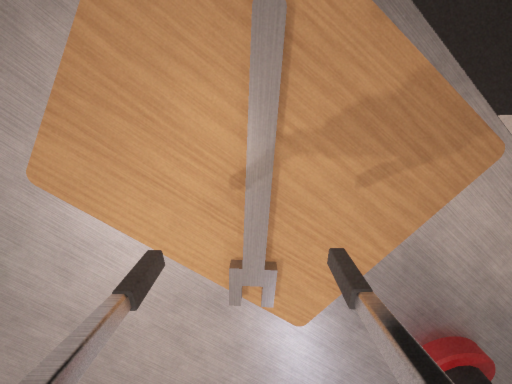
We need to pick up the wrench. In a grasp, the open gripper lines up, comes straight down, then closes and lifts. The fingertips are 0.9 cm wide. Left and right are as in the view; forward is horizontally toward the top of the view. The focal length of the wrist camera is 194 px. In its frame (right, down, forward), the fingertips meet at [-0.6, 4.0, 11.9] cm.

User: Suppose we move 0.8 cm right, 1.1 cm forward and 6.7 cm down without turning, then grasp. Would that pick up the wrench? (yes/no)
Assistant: yes
